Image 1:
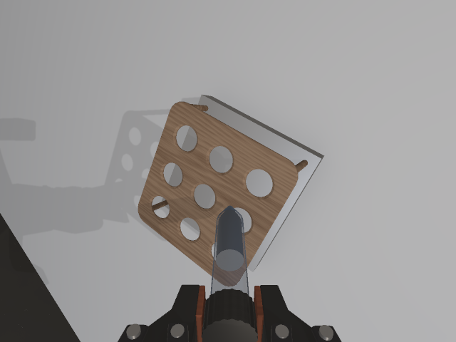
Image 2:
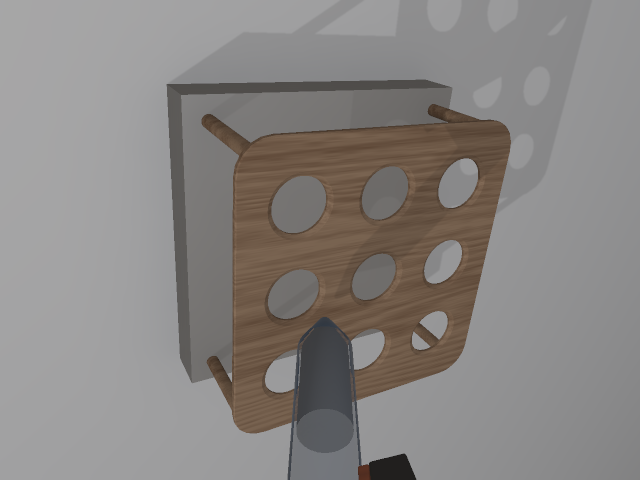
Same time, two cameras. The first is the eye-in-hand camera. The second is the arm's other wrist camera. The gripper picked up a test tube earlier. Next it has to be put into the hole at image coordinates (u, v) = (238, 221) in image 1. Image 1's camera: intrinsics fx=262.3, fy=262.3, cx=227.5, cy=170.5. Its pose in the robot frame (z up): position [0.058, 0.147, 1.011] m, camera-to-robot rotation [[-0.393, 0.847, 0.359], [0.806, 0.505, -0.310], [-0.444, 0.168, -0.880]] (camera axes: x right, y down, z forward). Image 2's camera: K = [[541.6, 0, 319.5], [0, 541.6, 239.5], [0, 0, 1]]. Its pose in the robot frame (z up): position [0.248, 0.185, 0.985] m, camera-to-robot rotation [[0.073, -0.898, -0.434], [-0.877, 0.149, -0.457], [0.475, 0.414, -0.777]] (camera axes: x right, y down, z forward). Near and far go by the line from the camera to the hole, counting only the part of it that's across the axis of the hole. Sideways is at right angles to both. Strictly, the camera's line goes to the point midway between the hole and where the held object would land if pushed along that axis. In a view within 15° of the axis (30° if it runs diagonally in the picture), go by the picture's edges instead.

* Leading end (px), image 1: [229, 208]
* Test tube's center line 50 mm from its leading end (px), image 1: [229, 260]
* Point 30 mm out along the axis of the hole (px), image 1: [218, 237]
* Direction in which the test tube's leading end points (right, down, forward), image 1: [0.01, -0.41, 0.91]
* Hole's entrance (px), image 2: [295, 296]
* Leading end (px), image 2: [324, 322]
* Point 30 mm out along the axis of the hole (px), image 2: [341, 348]
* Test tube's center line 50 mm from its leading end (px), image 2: [325, 431]
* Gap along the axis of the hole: 6 mm
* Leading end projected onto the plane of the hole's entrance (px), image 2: [316, 312]
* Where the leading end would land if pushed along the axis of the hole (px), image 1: [233, 205]
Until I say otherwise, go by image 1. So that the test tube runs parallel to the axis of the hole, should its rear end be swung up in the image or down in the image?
Up
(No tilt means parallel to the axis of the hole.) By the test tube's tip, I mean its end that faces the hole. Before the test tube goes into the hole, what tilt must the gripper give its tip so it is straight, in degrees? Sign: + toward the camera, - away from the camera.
+11°
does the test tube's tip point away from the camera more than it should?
yes
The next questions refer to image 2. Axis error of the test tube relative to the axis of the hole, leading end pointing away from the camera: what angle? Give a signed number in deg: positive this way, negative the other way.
20
